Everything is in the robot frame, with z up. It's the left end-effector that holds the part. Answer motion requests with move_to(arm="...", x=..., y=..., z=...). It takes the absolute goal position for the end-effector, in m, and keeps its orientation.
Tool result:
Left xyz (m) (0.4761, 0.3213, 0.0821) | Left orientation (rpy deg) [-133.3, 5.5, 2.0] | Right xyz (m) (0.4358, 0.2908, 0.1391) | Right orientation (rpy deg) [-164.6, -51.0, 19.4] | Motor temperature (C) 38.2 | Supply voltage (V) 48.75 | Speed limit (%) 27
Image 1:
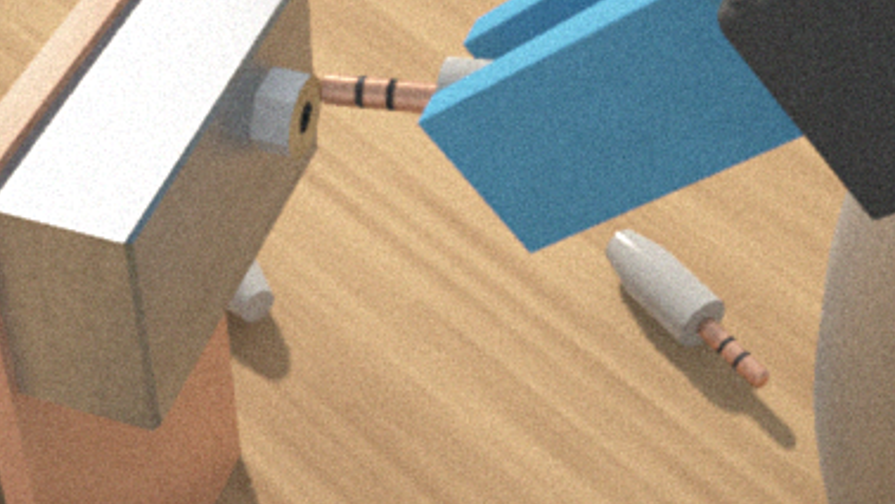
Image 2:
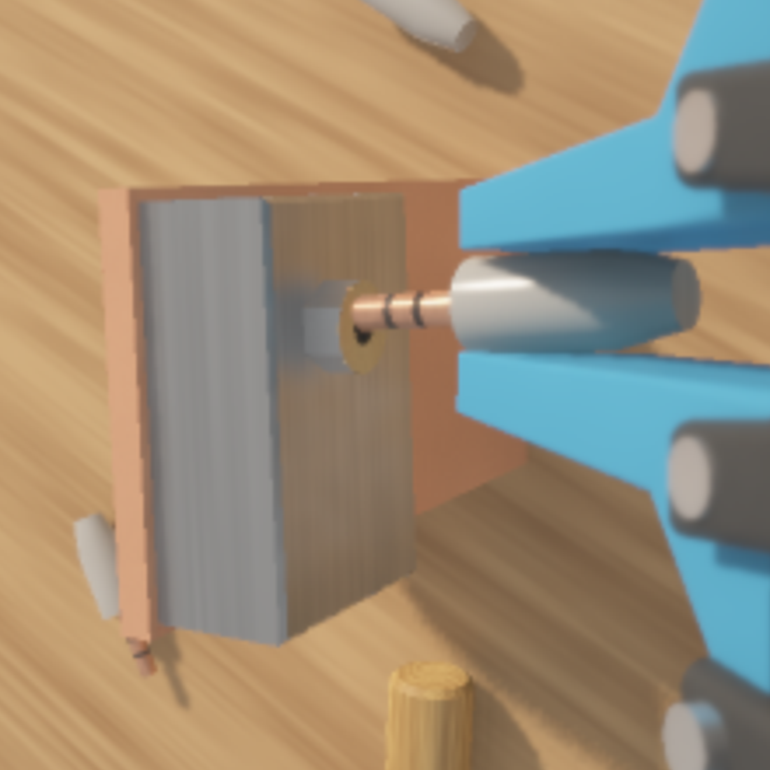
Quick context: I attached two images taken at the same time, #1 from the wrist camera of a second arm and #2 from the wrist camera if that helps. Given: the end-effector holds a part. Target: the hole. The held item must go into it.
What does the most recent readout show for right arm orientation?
[-164.6, -51.0, 19.4]
